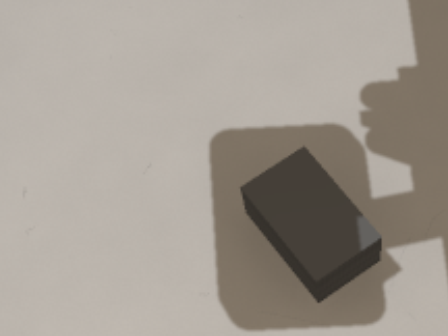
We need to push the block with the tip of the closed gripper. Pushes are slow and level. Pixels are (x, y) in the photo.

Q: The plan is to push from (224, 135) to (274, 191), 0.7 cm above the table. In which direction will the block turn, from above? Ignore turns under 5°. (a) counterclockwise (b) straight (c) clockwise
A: b
